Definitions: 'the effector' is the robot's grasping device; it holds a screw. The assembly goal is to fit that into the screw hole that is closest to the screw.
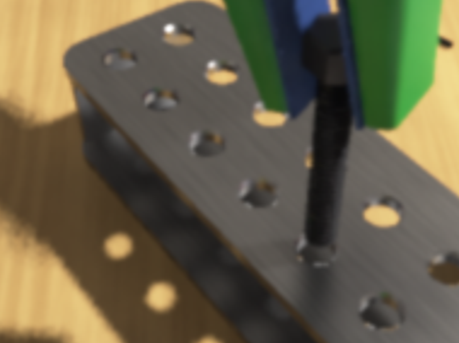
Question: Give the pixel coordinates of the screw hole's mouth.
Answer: (316, 248)

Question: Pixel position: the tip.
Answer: (320, 236)

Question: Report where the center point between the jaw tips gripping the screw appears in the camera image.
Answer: (347, 100)

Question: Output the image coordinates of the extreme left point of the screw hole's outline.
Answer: (297, 246)

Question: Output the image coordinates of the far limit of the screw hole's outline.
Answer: (318, 233)

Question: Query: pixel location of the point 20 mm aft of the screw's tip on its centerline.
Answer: (327, 172)

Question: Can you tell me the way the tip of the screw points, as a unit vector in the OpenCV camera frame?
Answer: [-0.01, 0.62, 0.78]

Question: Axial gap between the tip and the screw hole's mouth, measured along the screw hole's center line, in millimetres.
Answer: 4.1 mm

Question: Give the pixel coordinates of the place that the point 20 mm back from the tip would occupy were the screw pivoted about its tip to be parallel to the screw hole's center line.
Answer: (326, 172)

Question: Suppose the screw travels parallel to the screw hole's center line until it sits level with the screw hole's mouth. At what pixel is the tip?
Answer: (319, 247)

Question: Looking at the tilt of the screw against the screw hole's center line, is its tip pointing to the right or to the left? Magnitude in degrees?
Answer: 0°

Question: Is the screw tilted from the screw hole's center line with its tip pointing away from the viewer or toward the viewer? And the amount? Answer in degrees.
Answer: 0°
